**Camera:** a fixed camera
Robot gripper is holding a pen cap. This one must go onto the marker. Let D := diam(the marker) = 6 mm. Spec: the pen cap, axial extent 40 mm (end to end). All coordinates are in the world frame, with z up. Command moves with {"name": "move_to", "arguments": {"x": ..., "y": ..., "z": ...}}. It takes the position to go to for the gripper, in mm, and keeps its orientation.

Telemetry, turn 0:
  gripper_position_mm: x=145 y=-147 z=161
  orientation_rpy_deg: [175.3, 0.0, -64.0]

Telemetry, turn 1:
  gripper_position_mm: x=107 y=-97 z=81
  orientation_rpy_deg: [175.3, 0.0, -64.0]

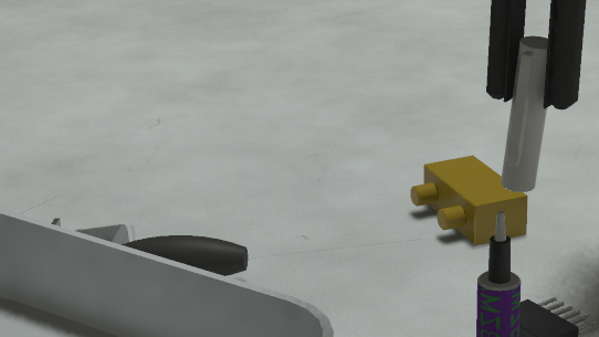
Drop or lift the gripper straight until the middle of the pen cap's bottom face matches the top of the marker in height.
{"name": "move_to", "arguments": {"x": 107, "y": -97, "z": 79}}
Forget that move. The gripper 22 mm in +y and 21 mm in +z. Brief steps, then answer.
Now at x=107 y=-97 z=81
Move by x=0 y=22 z=21
x: 107 + 0 = 107
y: -97 + 22 = -75
z: 81 + 21 = 102
Answer: {"name": "move_to", "arguments": {"x": 107, "y": -75, "z": 102}}
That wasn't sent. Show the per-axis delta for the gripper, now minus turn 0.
x=-38 y=50 z=-80
